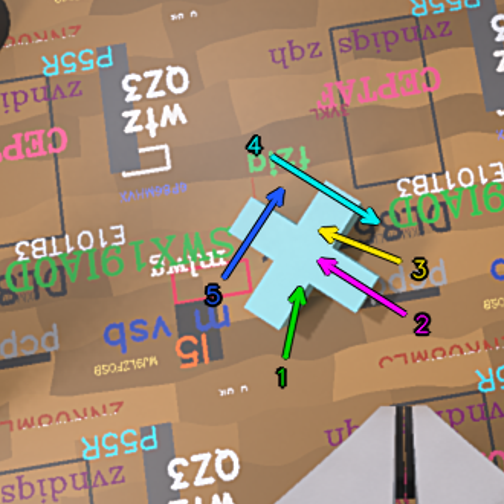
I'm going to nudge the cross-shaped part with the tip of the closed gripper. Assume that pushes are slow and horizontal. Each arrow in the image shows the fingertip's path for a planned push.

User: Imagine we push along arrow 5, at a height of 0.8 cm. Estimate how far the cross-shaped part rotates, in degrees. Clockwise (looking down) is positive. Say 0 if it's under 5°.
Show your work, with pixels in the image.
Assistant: The push goes from [224, 277] to [281, 190].
In the image, it goes mostly up.
The center of mass is at [307, 254].
The push's line passes left of the center of mass.
Pushing up, left of the center of mass, turns it clockwise.
Answer: 44
